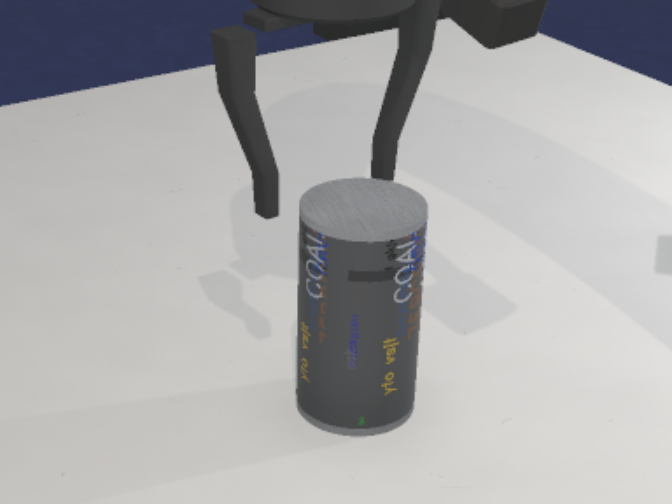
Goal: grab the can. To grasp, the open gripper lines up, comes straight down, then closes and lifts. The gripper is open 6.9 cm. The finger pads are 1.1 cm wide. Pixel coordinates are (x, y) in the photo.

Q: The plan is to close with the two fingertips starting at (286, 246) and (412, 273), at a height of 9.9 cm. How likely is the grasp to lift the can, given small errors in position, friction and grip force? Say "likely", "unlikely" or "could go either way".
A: could go either way
